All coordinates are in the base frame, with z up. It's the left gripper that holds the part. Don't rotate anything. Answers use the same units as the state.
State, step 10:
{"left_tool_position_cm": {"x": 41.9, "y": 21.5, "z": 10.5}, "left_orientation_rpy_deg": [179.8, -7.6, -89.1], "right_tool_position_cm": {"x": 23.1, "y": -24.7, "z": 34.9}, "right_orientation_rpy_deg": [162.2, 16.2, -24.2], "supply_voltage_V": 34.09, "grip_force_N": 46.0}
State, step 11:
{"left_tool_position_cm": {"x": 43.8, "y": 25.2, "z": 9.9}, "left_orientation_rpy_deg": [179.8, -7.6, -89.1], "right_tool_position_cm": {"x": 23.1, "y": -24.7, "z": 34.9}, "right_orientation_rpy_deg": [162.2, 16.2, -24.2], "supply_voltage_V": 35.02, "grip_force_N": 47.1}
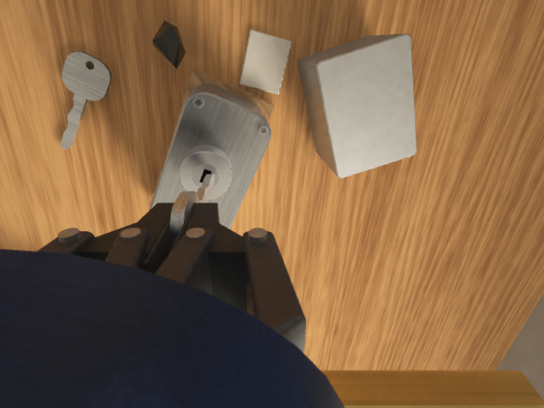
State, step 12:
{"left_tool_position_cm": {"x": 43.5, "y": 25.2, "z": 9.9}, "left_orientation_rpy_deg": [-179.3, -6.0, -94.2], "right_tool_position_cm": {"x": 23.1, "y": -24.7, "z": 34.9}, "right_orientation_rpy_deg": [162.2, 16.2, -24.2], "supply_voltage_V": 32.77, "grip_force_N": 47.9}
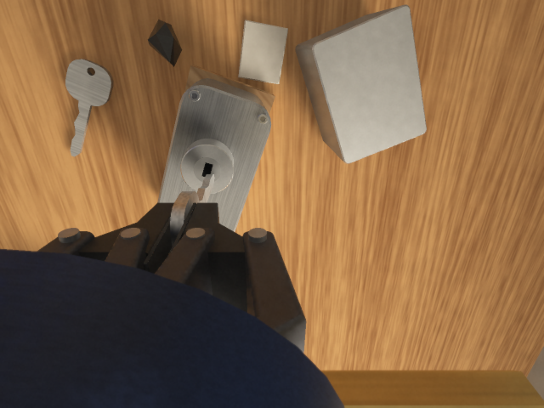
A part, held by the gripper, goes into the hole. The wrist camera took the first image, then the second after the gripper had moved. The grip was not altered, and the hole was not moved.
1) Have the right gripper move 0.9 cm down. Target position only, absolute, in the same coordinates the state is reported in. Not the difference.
{"x": 23.1, "y": -24.7, "z": 34.0}
